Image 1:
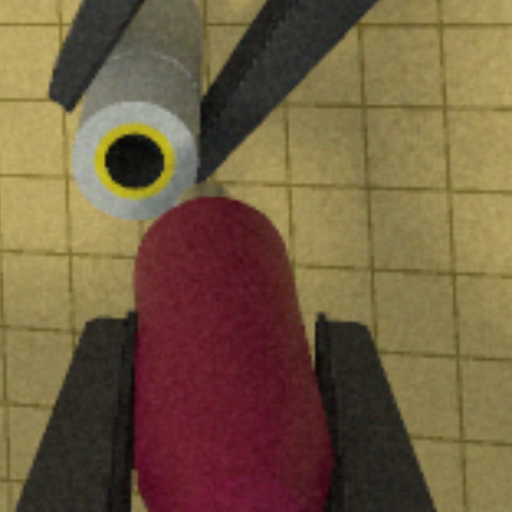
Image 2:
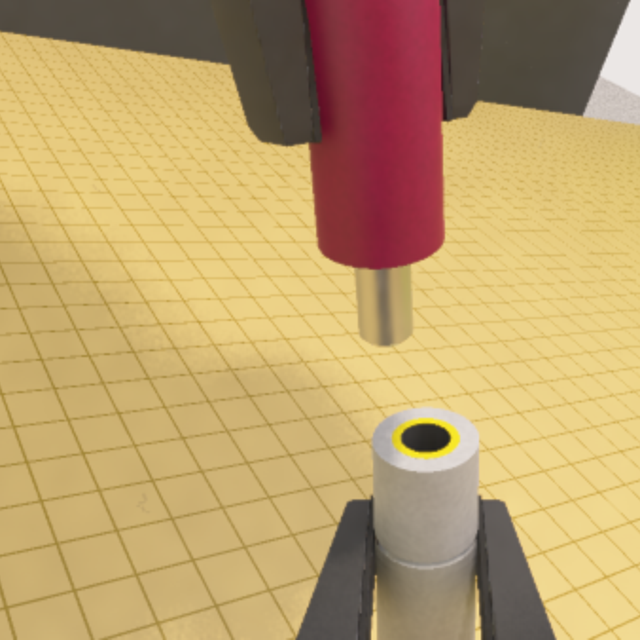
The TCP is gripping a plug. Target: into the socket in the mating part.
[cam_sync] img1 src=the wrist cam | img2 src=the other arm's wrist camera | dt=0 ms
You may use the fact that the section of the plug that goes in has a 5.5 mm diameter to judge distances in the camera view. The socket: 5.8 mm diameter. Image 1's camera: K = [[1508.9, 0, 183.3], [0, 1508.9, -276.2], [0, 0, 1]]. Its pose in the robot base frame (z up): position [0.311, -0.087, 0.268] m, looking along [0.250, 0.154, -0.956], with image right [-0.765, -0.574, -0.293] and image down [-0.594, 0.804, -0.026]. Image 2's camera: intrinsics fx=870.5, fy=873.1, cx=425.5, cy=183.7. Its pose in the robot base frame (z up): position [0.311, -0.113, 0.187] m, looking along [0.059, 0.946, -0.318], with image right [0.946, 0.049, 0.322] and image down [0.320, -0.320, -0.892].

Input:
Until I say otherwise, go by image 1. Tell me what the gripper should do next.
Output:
Swing the plug's rear end 4° to the left and 3° away from the viewer, pivoting on its tip. Move the plug 6.6 mm to the left and 4.3 mm away from the viewer. Then slide it straight in.
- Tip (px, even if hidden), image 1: (204, 209)
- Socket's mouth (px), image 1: (134, 161)
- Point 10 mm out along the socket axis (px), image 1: (127, 211)
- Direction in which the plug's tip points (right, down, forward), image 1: [-0.04, -0.11, 0.99]
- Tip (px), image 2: (386, 336)
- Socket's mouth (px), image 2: (425, 437)
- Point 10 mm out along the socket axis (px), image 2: (425, 359)
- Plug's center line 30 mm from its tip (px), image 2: (370, 40)
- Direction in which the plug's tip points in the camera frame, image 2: [0.03, 0.92, 0.40]
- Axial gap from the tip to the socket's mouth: 16.6 mm
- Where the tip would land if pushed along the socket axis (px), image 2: (389, 476)
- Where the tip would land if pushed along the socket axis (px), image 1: (207, 125)

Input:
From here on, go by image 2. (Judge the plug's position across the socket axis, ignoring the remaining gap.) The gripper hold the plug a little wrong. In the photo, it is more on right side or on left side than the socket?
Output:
Left side

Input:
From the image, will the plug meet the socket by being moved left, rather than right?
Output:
No
